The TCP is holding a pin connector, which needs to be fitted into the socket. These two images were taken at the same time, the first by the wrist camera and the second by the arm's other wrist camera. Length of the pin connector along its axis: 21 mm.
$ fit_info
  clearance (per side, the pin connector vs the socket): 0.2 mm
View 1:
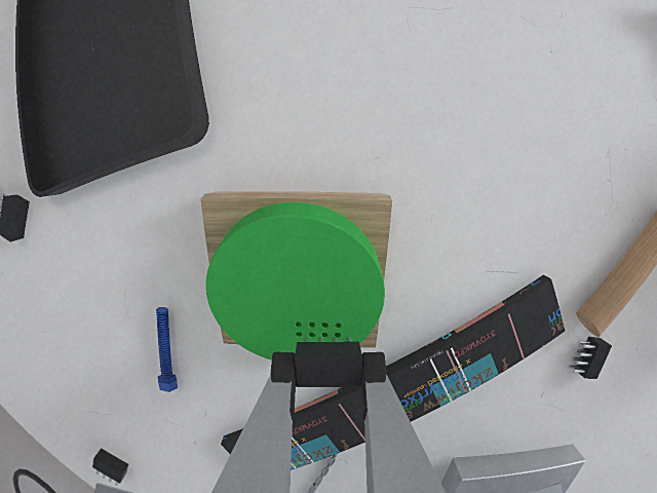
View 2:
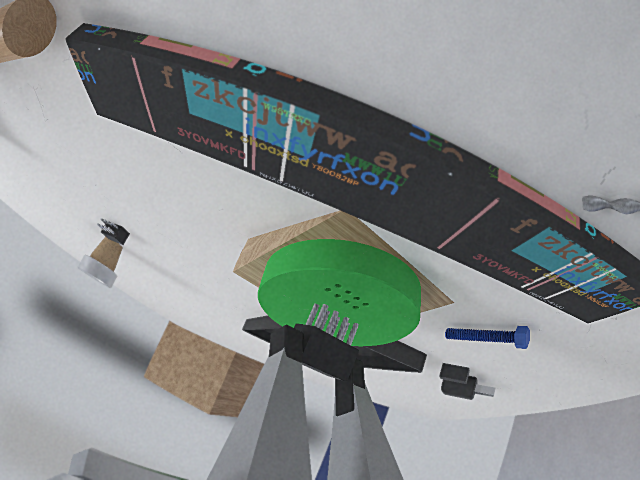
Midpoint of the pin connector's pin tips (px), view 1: (327, 345)
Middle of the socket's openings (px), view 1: (318, 330)
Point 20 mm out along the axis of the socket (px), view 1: (317, 367)
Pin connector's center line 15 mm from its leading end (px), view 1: (328, 364)
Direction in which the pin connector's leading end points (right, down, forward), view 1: [-0.02, -0.17, 0.98]
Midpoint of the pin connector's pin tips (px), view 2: (337, 314)
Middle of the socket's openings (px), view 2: (347, 297)
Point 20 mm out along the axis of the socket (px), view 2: (339, 347)
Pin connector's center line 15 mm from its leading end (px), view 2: (320, 354)
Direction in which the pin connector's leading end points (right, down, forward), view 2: [0.37, -0.84, 0.40]
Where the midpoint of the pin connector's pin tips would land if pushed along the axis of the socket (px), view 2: (340, 293)
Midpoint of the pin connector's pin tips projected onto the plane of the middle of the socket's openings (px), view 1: (327, 330)

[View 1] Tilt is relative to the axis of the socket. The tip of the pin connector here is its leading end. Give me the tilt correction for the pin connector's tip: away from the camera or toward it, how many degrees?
Toward the camera, 16.9°

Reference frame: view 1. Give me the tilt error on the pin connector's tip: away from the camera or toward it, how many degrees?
Away from the camera, 16.9°

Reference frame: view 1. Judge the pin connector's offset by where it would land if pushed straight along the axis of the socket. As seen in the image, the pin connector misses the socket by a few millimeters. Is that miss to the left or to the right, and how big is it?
To the right, 4 mm

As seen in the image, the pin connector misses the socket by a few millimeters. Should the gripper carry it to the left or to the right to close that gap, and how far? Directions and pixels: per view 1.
To the left, 4 mm

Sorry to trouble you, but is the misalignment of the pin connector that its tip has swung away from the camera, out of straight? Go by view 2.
No

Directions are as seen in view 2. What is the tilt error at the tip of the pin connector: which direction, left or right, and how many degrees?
Right, 11.6°

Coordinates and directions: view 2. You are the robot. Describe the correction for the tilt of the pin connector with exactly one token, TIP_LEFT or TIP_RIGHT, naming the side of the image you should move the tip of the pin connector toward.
TIP_LEFT
